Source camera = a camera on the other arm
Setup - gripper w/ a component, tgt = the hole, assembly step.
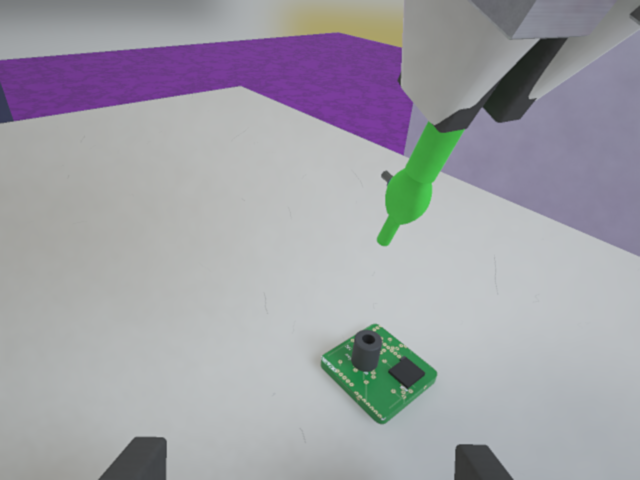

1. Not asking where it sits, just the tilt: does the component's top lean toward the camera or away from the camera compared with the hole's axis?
Toward
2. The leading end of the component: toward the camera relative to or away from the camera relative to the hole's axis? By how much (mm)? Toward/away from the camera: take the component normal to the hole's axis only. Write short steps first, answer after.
Tip at (382, 241), hole at (368, 339)
Gap along the axis ≈ 41.9 mm
Pushed straight in, it lands at (365, 340)
Its miss has a component of 1.9 px toward the camera
Scale that way ≈ 2.11 px/mm
Offset = 1.9 / 2.11 = 0.9 mm
Answer: Toward, 0.9 mm
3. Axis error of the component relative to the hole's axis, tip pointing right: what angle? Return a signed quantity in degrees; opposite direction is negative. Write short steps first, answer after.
Tip at (382, 241)
30 mm back along its center line: (426, 161)
If it were straight, that would be at (400, 144)
The difference has a component of 28.7 px right
At about 4.07 px/mm, that's 28.7 / 4.07 = 7.1 mm
Its top leans asin(7.1 / 30) = 14° that way, so its tip points left
Answer: -14
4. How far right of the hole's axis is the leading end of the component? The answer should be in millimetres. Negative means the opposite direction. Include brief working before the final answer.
Tip at (382, 241), hole at (368, 339)
Gap along the axis ≈ 41.9 mm
Pushed straight in, it lands at (365, 340)
Its miss has a component of 3.0 px left
Scale that way ≈ 2.9 px/mm
Offset = 3.0 / 2.9 = 1.0 mm
Answer: -1.0
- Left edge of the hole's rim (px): (362, 337)
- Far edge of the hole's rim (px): (369, 334)
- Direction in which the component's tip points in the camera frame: [-0.25, 0.66, 0.71]
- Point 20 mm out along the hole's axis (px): (376, 296)
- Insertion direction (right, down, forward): [-0.06, 0.83, 0.56]
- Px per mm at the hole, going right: 2.9
